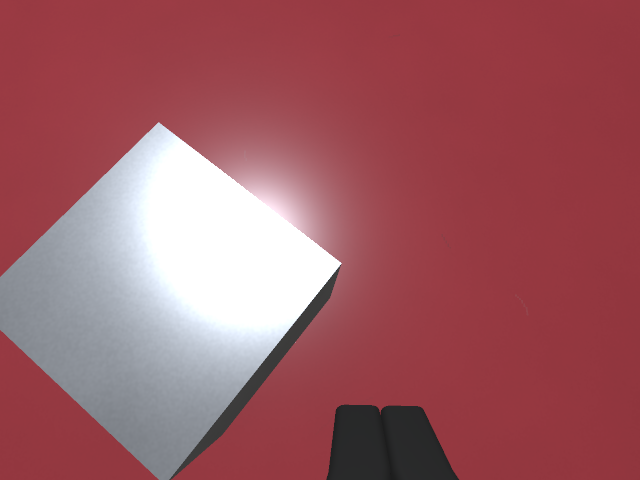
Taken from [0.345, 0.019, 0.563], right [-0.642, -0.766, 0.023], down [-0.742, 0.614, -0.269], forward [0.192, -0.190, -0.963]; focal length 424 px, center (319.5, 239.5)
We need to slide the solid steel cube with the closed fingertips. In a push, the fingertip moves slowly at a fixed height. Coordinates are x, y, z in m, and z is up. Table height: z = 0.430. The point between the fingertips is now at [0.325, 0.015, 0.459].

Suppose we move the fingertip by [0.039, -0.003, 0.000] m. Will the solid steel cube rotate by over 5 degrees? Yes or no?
Yes

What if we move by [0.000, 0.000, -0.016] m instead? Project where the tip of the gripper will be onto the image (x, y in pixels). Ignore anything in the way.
[369, 412]
